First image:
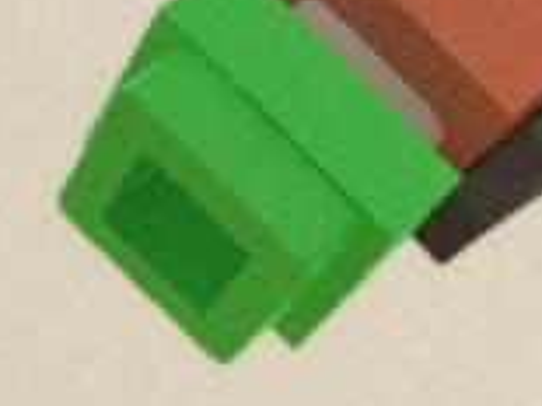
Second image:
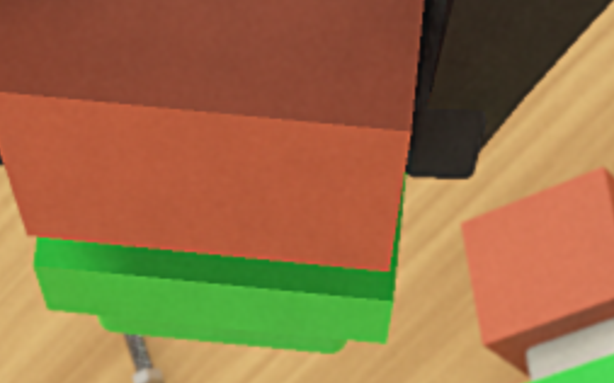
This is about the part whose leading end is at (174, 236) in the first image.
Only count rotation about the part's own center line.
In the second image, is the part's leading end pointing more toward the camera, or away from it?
Away
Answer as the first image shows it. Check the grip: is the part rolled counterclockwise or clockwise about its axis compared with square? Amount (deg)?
Counterclockwise, 4 degrees
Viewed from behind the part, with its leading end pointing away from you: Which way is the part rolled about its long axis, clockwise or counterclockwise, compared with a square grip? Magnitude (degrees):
Clockwise, 4 degrees
